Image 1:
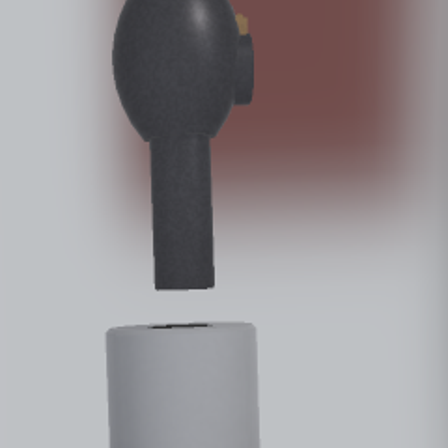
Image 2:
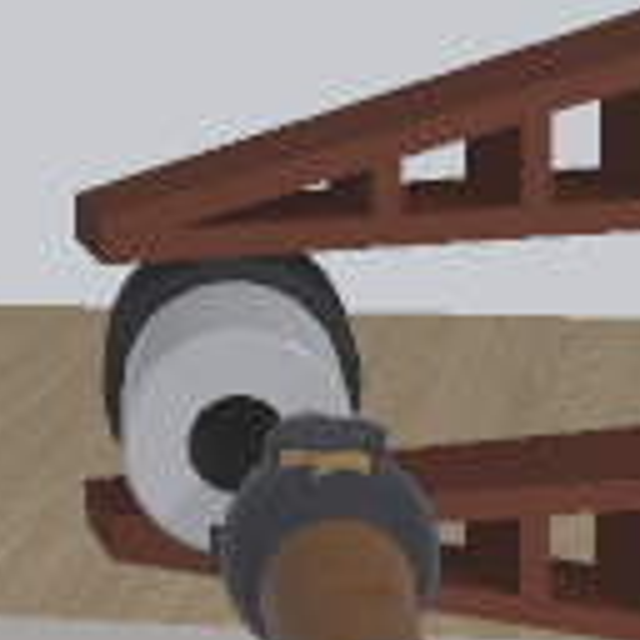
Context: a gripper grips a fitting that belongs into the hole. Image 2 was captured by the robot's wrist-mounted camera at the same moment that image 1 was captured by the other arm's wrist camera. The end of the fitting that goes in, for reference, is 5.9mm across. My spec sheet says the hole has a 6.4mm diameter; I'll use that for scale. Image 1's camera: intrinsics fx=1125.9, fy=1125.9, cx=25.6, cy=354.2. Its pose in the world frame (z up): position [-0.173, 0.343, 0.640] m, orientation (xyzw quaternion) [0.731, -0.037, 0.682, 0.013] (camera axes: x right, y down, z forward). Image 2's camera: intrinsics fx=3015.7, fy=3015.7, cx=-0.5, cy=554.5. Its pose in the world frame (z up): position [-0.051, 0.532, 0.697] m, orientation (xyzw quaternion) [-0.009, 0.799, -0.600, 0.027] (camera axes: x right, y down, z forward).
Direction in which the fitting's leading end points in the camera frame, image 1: [0.04, 1.00, 0.07]
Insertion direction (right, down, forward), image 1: [0.04, 1.00, 0.07]
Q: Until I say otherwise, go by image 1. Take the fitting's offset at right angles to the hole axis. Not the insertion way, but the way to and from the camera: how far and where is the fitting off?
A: 4.4 mm too close to the camera
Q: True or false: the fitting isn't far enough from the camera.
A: True
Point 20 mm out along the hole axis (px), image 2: (248, 528)
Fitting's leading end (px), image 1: (184, 289)
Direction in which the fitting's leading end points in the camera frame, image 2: [0.05, -0.29, 0.96]
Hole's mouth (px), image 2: (238, 444)
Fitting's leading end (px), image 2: (309, 454)
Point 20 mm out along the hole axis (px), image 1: (173, 131)
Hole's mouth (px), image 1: (180, 326)
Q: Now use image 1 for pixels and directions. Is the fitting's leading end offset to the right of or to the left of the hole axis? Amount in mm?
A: 0.6 mm right
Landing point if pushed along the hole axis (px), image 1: (185, 328)
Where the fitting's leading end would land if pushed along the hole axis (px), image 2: (306, 439)
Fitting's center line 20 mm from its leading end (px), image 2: (326, 541)
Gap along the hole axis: 3.8 mm
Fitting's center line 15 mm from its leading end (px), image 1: (179, 136)
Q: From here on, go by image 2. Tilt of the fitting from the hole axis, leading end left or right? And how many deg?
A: 0°
